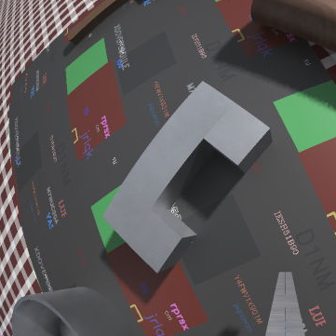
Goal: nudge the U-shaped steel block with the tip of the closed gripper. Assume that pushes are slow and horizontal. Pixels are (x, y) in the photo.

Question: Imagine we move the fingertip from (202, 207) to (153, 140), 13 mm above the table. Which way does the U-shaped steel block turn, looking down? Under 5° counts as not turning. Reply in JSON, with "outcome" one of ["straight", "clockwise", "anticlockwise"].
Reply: {"outcome": "clockwise"}
